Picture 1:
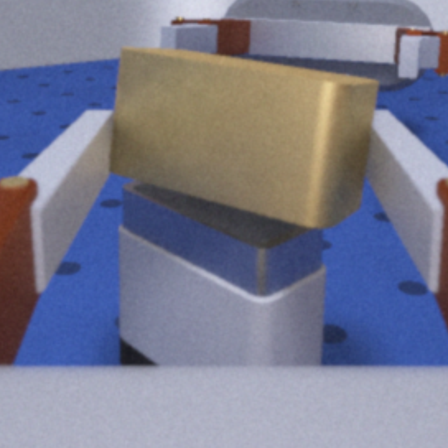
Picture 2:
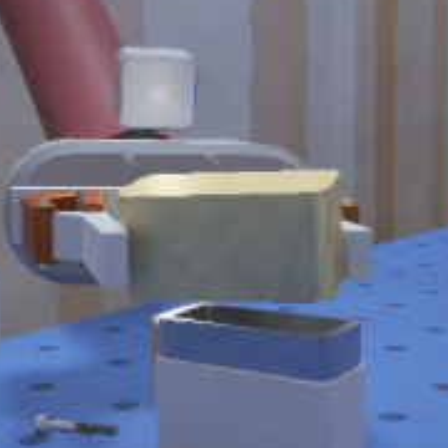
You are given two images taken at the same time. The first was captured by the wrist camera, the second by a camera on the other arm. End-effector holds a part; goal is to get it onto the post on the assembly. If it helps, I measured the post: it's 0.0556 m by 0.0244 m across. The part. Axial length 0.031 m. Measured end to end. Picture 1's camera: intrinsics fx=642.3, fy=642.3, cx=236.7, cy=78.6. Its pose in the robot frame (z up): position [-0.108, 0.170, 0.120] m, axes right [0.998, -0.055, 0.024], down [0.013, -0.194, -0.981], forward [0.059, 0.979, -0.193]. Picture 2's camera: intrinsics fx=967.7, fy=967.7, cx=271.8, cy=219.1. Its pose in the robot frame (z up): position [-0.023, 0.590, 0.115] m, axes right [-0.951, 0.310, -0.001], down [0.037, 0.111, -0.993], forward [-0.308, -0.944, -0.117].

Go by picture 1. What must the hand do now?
Swing the part's rear end 6° left and 6° towards the camera, pivoting on its leading end. Turn it 17° clockwise, as seen from its rear end. Shift the part 0.0037 m left and 0.0094 m away from the camera. Then slide it straight on.

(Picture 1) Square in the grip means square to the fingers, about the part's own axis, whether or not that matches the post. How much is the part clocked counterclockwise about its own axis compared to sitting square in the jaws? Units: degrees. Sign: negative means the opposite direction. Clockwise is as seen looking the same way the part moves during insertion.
-27

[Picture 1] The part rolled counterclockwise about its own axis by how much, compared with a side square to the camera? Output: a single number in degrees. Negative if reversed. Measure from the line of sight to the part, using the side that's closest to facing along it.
-26
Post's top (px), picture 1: [217, 202]
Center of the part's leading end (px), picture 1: [231, 187]
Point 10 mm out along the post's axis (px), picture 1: [217, 166]
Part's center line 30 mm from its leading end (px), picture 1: [246, 68]
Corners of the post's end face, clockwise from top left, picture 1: [117, 185], [182, 166], [329, 221], [264, 252]
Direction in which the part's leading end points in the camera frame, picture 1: [-0.12, 0.99, 0.09]
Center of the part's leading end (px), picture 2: [238, 286]
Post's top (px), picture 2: [258, 318]
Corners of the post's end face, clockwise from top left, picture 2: [153, 316], [200, 301], [365, 320], [327, 339]
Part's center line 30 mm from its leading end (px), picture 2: [229, 186]
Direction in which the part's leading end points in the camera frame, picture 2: [0.07, 0.97, 0.24]
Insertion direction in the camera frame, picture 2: [0.00, 0.99, 0.12]
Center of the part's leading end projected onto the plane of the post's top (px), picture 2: [238, 312]
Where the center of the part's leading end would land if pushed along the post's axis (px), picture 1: [231, 217]

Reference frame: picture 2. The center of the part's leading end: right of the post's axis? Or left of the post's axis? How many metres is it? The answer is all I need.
Left, 0.0059 m

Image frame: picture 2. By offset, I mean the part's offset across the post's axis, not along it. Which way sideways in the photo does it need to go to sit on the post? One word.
right
